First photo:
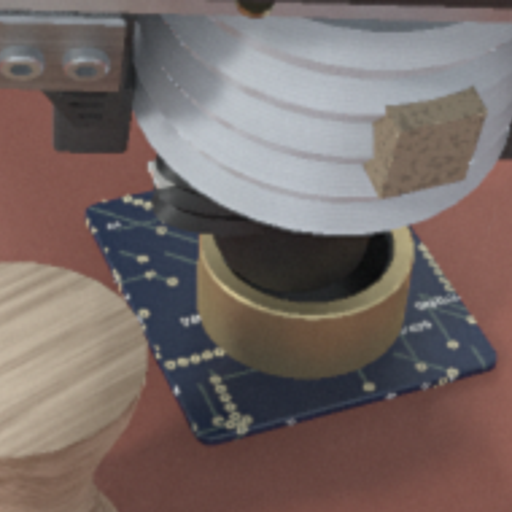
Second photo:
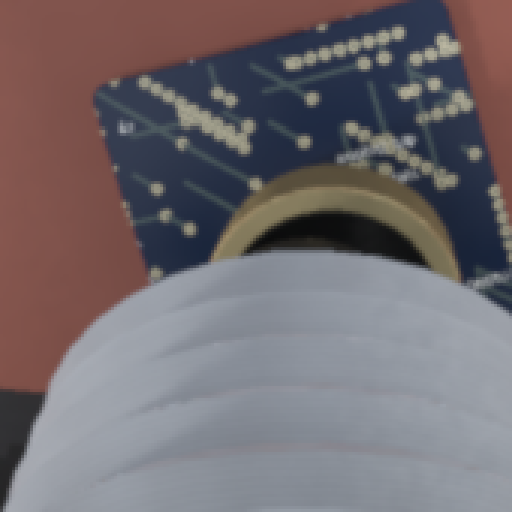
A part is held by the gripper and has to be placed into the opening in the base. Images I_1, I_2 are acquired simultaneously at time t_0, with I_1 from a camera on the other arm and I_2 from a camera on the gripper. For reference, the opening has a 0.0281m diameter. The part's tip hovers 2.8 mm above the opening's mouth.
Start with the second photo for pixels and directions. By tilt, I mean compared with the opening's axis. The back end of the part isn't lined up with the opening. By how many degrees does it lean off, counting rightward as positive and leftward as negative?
+4.6°
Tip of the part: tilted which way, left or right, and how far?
4.6° to the left
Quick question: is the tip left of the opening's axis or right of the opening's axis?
left
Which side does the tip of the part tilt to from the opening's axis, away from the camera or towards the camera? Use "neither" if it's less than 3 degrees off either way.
towards
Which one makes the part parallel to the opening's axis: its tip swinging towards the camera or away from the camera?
away
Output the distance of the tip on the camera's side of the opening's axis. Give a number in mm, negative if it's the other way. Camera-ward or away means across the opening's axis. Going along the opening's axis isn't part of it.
-1
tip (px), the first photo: (288, 231)
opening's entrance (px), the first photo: (306, 242)
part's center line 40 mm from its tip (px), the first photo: (327, 46)
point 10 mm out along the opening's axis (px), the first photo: (311, 193)
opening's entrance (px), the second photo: (332, 309)
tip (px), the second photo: (306, 317)
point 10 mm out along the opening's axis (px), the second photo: (329, 336)
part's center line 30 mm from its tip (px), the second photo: (306, 454)
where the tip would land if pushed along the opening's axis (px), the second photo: (308, 310)
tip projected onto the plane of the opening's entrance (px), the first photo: (287, 244)
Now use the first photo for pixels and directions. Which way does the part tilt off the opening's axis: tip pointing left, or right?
left
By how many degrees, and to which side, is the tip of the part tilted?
5.1° to the left
